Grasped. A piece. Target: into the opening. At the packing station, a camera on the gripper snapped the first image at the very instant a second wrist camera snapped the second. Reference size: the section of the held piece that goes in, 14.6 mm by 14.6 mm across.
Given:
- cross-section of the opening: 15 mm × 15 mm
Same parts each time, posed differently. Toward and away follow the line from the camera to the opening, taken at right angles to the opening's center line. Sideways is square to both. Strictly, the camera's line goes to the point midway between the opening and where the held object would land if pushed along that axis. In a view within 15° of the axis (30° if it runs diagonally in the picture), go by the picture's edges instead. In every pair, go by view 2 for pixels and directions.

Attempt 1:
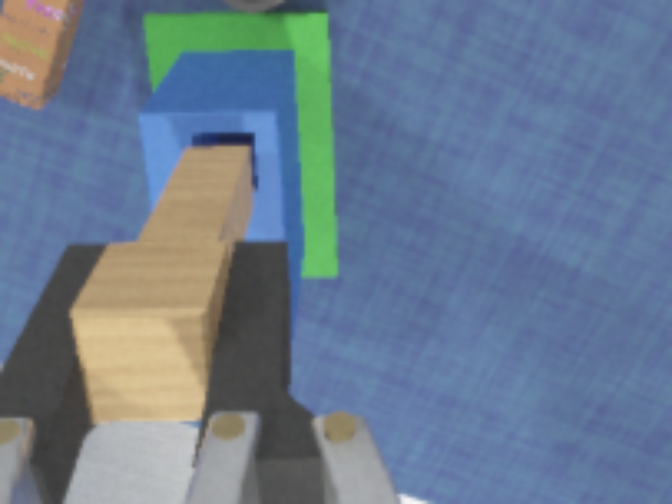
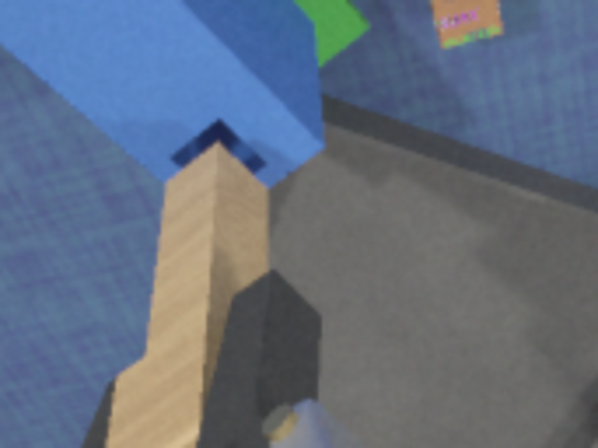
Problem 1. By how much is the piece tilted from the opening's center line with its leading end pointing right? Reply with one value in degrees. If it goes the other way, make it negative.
0.0
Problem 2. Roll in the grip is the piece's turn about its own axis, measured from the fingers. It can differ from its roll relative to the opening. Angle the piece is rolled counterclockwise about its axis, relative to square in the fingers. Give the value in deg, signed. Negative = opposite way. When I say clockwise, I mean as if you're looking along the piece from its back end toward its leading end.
0.0
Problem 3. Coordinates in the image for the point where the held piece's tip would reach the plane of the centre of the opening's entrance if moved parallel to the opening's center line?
(218, 161)
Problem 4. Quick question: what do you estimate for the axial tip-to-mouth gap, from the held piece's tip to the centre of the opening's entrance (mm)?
8.2 mm

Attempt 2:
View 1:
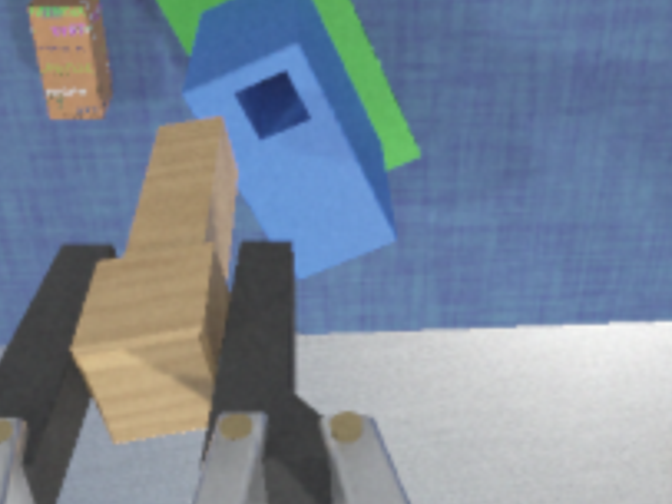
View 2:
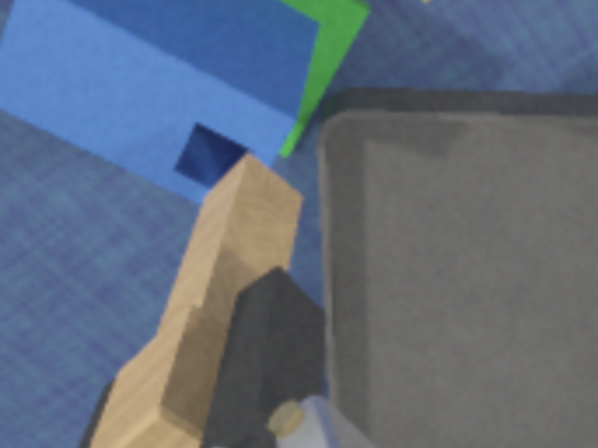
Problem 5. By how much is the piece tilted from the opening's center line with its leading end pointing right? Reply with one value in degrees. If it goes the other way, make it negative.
0.0
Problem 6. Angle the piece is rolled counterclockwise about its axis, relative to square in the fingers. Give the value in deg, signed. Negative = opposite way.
8.3
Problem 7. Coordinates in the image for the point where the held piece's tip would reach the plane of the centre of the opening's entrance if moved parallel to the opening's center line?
(271, 134)
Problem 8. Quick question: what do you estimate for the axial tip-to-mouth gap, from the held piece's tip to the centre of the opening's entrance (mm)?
27.4 mm

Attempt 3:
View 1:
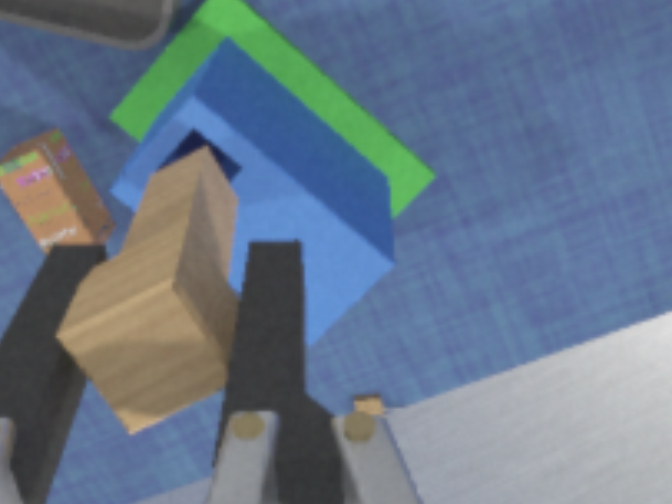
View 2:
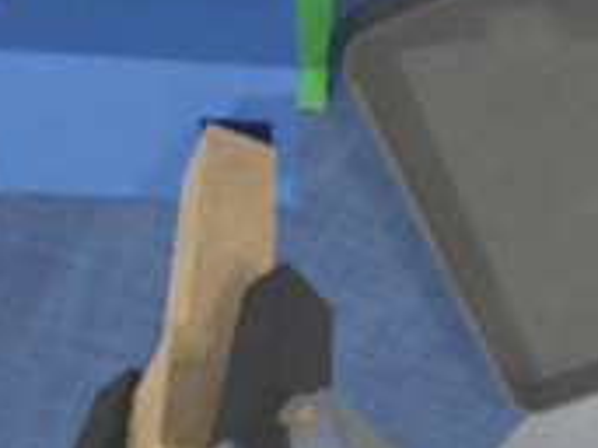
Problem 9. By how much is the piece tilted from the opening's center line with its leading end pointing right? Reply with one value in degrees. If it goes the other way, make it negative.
1.3
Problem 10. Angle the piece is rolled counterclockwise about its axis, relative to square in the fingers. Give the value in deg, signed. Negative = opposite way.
25.3
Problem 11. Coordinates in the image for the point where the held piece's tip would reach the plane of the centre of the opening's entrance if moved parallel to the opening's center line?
(231, 144)
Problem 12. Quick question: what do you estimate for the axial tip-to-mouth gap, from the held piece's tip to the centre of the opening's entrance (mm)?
5.7 mm
